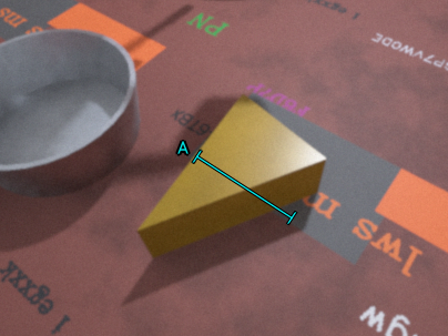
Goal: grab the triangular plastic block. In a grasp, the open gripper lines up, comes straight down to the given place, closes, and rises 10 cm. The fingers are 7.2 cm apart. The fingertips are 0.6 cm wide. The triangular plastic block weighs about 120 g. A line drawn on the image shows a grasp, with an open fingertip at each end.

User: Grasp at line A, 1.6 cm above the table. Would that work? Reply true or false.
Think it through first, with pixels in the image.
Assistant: Open fingertips: [197, 156] and [291, 217]
Way in: clear.
The fingers overlap it by 2.1 cm from their tips.
Width at the pads: 4.6 cm
Once gripped, the pads press on it about 20° from head-on.
Weight: about 120 g
Center of mass: [240, 173], 0.5 cm horizontally from the middle of where it's gripped
The pads can hold that.
Answer: true
